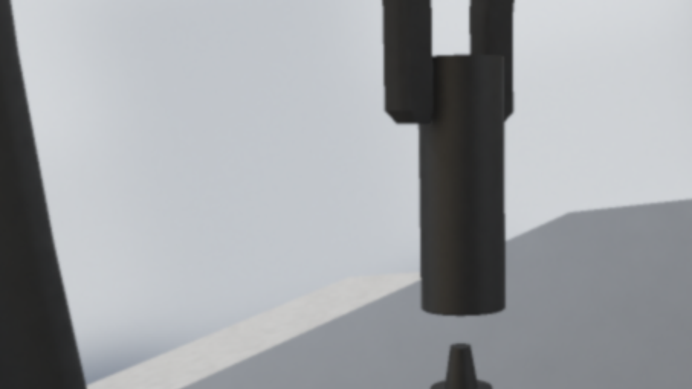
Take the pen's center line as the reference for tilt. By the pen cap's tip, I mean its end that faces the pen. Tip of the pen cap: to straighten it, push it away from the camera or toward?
Away

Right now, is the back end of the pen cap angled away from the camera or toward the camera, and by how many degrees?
Away from the camera, 2.5 degrees

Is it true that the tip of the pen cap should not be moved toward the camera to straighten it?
Yes

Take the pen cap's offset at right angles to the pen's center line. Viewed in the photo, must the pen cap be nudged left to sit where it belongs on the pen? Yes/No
Yes

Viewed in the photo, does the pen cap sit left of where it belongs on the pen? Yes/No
No

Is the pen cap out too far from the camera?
Yes

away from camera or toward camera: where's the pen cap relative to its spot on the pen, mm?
away from camera, 6 mm
